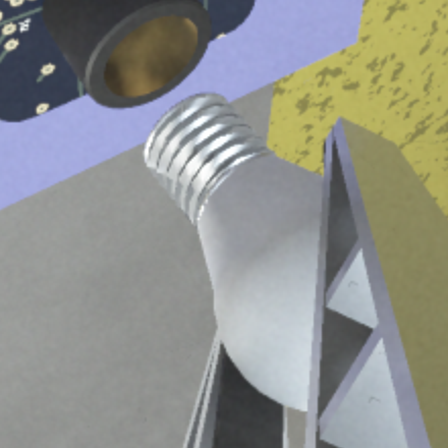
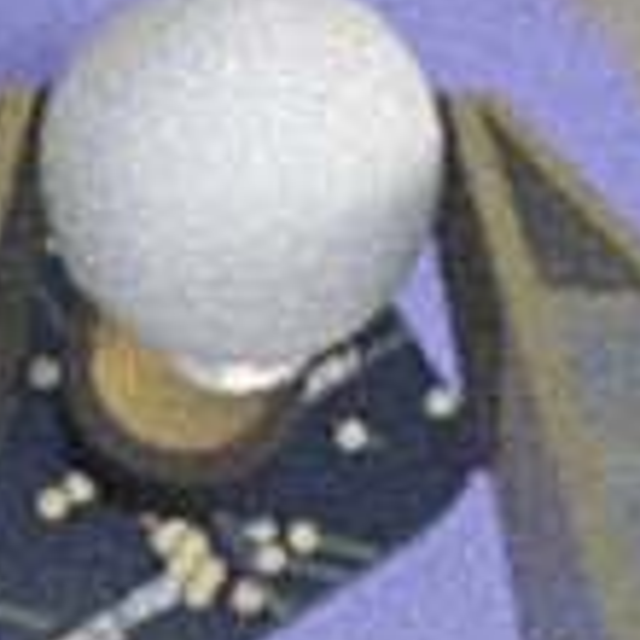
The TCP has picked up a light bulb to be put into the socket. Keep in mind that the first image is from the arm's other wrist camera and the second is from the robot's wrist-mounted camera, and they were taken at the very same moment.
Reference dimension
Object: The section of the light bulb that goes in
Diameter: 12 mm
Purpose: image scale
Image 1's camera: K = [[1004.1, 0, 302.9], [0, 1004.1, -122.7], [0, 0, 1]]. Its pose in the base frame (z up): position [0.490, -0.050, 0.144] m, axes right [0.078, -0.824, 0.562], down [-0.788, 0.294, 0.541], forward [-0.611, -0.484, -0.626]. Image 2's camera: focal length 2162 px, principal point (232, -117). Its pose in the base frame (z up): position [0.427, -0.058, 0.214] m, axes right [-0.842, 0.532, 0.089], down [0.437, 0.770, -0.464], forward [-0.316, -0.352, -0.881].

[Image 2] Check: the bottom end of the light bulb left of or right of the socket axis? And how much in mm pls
2.4 mm right
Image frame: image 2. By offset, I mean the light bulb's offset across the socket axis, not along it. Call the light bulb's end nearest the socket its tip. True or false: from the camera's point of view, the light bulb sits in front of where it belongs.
False
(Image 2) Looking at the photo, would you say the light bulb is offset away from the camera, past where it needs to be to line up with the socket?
Yes
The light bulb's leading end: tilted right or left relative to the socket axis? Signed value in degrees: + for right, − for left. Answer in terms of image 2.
+5
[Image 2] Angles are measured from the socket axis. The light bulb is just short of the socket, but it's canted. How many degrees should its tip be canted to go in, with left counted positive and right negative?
+5°
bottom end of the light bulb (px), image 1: (185, 131)
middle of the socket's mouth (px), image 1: (152, 57)
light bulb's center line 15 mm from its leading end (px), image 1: (260, 219)
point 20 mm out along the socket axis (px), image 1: (237, 176)
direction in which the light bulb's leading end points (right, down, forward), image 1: [-0.61, -0.47, 0.64]
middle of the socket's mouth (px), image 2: (186, 355)
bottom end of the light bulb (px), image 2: (238, 304)
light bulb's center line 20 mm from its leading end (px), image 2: (240, 196)
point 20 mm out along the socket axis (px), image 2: (209, 264)
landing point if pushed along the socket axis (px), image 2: (225, 347)
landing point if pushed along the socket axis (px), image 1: (145, 74)
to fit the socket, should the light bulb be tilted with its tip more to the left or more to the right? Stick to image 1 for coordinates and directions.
right
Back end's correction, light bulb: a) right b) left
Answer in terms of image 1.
b
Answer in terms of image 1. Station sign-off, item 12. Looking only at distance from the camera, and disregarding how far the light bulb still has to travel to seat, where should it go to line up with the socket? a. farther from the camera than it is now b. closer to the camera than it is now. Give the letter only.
b
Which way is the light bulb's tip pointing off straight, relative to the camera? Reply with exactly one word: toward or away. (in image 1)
away
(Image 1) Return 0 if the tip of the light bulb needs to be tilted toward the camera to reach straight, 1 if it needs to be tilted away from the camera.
0
